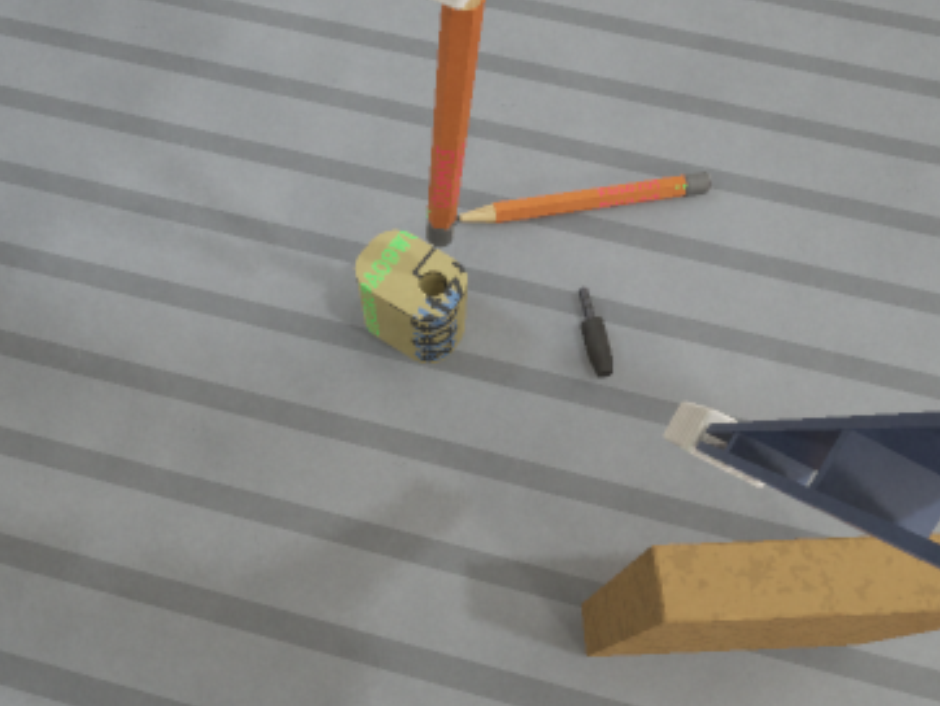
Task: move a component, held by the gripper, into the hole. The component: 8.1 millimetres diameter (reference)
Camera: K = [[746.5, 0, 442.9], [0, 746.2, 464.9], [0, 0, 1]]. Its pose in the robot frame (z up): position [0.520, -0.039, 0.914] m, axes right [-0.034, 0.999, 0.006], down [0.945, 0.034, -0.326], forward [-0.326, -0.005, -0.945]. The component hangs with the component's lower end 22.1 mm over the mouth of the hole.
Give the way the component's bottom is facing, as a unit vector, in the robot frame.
[-0.08, -0.06, -0.99]
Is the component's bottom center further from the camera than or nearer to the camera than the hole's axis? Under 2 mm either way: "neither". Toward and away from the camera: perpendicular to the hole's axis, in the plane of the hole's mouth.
neither
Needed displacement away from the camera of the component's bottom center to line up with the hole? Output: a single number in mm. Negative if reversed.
-1.3
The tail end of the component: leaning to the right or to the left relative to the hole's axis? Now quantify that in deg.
3° right
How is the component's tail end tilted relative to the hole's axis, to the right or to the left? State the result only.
right
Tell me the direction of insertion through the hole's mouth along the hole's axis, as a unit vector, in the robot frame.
[0.00, 0.00, -1.00]
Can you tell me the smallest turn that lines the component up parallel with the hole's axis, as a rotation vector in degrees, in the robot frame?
[3, -5, 0]
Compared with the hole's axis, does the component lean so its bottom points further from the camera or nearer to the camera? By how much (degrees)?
5° further
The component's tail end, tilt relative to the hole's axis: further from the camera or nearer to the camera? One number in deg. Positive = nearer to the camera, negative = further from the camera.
5
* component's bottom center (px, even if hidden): (439,236)
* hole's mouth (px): (433,282)
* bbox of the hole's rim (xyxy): [419, 270, 447, 295]
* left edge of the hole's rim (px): (419,283)
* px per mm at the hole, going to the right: 3.1
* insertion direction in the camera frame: [-0.01, 0.33, 0.95]
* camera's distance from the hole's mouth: 24.5 cm
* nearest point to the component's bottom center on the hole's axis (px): (432,240)
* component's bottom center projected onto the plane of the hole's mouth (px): (439,279)
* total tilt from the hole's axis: 6°
